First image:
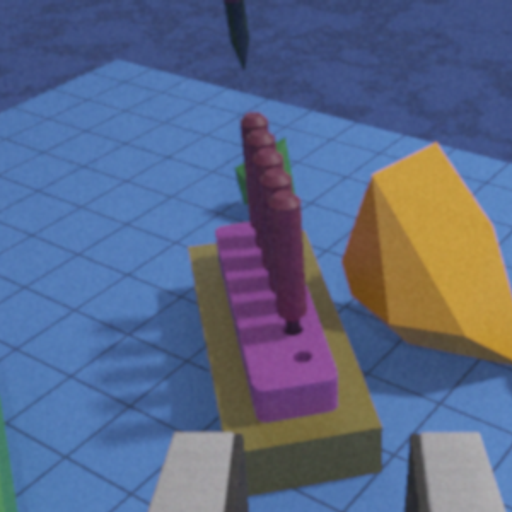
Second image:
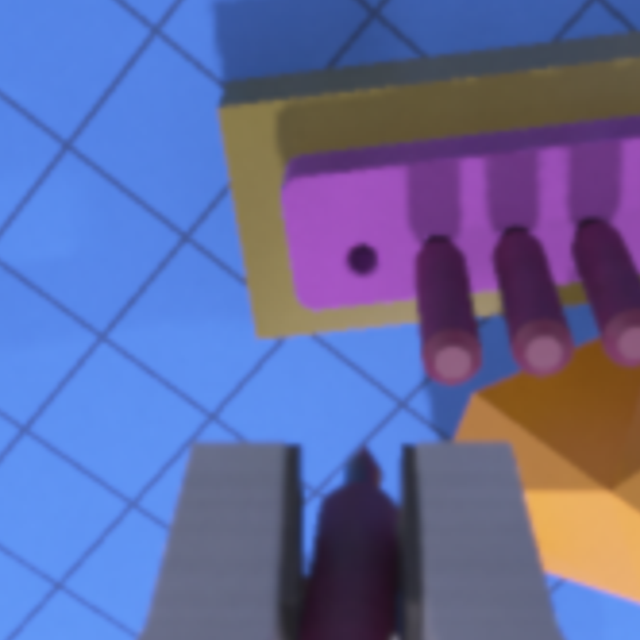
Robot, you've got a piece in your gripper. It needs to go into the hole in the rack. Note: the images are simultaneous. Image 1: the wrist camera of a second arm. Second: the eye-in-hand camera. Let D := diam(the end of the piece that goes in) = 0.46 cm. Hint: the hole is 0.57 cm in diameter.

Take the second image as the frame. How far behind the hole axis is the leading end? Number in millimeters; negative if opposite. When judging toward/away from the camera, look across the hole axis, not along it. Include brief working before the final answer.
The second image: leading end at [365, 448], hole at [362, 259]
The first image: leading end at [244, 69], hole at [301, 355]
Let g be the gap along the axis, d the offset away from the second image's camera, and s the offset to the right in the second image
s ≈ 0.5 mm
In the second image it looks 22.6 mm out along the axis: 0.36 g + 0.93 d = 22.6
In the first image it looks 66.8 mm out along the axis: 0.79 g + 0.02 d + 0.62 s = 66.8
Solving: g = 84.4 mm, d = -8.4 mm
=> -8.4
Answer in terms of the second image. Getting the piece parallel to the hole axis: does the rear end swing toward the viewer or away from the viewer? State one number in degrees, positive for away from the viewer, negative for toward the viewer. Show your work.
Leading end at [365, 448]
30 mm back along its center line: [352, 577]
If it were straight, that would be at [365, 591]
The difference has a component of 13.3 px toward the viewer
At about 8.13 px/mm, that's 13.3 / 8.13 = 1.6 mm
Its rear end leans asin(1.6 / 30) = 3° that way, so its leading end points away from the viewer
=> +3
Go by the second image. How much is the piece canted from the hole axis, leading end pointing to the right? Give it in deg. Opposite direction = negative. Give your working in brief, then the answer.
Leading end at [365, 448]
30 mm back along its center line: [352, 577]
If it were straight, that would be at [365, 591]
The difference has a component of 12.9 px to the left
At about 9.83 px/mm, that's 12.9 / 9.83 = 1.3 mm
Its rear end leans asin(1.3 / 30) = 2° that way, so its leading end points to the right
=> +2
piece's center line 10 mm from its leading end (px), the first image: [237, 25]
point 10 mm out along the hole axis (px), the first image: [300, 328]
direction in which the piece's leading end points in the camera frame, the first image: [0.08, 0.69, 0.72]
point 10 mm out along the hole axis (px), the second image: [362, 281]
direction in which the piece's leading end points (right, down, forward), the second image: [0.05, -0.43, 0.90]
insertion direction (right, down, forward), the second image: [0.01, -0.48, 0.88]
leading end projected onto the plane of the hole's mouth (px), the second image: [365, 211]
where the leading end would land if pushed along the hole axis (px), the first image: [271, 357]
